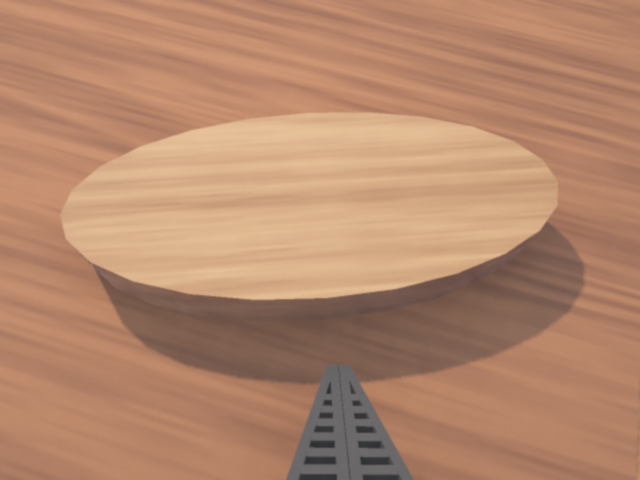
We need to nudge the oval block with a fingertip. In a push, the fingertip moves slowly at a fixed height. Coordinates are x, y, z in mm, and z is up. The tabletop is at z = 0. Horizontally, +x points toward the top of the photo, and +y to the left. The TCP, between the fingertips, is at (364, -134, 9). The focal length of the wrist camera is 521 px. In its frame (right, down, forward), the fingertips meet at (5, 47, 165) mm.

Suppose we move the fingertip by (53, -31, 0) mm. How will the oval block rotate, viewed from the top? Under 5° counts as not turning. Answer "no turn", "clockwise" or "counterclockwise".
counterclockwise

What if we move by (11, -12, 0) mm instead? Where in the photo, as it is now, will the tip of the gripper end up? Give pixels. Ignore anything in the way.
(373, 352)

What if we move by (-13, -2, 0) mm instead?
(342, 433)

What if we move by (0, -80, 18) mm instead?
(616, 379)
